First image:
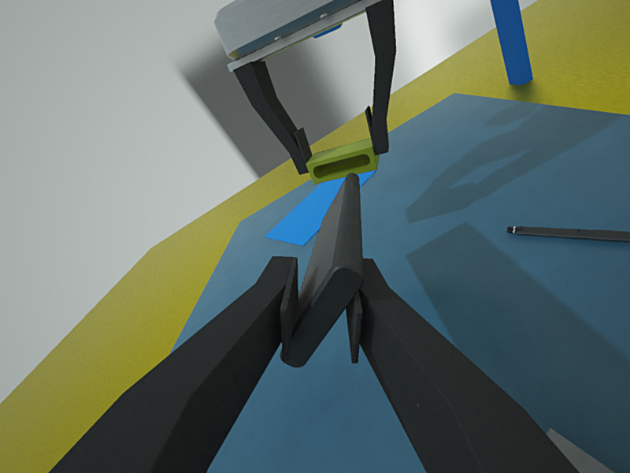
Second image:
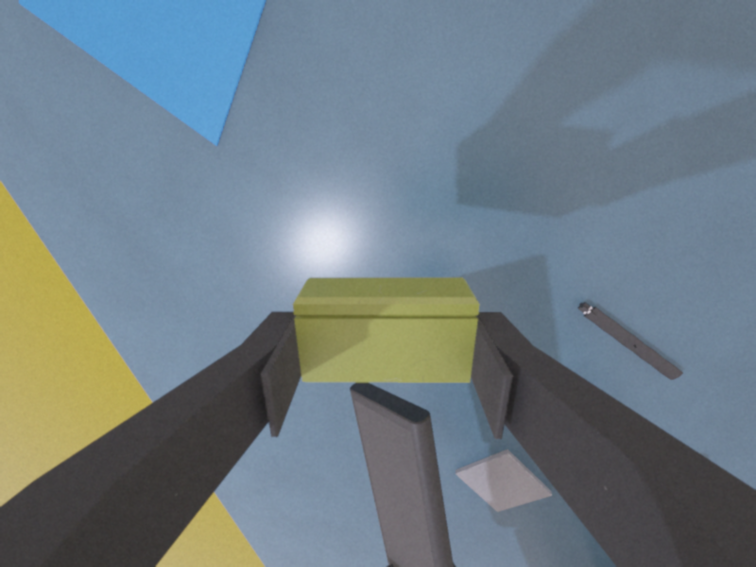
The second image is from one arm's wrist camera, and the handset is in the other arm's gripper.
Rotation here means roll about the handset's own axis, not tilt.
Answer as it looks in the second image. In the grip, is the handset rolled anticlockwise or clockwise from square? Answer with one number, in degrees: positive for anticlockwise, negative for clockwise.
26

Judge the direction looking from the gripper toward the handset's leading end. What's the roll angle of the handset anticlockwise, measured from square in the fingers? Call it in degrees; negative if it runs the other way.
-26

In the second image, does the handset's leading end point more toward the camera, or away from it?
Toward
